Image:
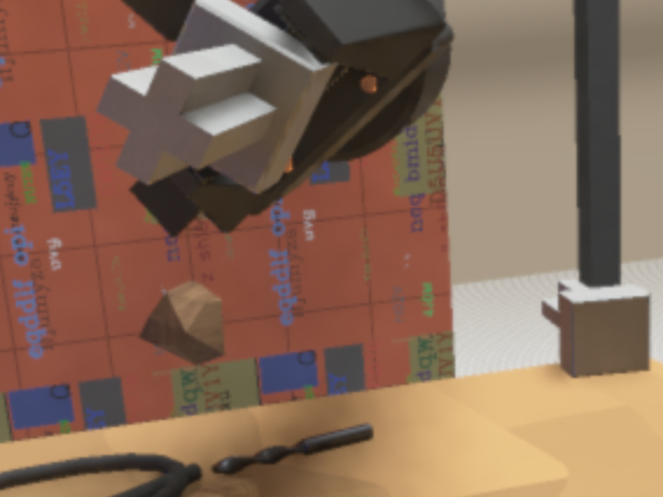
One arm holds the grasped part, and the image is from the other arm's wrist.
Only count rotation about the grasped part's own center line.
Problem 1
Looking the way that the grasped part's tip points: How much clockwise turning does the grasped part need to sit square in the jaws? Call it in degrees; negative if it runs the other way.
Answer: -19
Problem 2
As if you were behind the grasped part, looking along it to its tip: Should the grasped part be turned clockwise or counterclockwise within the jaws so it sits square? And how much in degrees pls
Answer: 19 degrees counterclockwise
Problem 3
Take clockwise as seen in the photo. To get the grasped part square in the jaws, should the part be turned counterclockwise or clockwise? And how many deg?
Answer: 19 degrees clockwise
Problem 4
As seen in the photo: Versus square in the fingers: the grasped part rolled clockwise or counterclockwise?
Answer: counterclockwise
